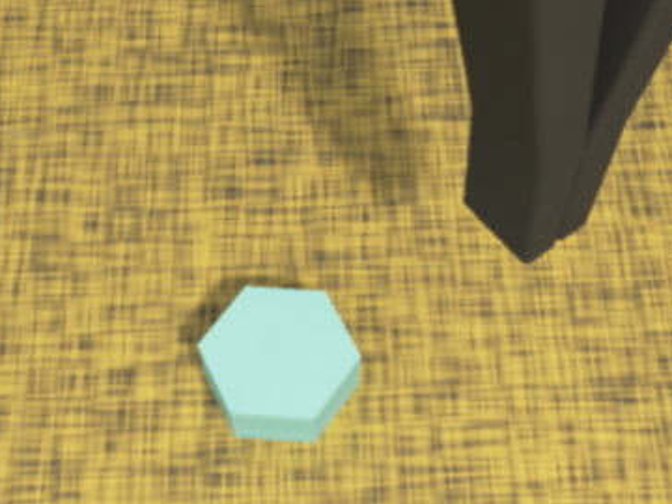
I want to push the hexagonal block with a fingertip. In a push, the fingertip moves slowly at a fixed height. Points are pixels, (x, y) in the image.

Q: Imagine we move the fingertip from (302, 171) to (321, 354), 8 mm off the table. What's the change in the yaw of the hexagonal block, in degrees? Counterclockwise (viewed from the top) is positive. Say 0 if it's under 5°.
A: -47
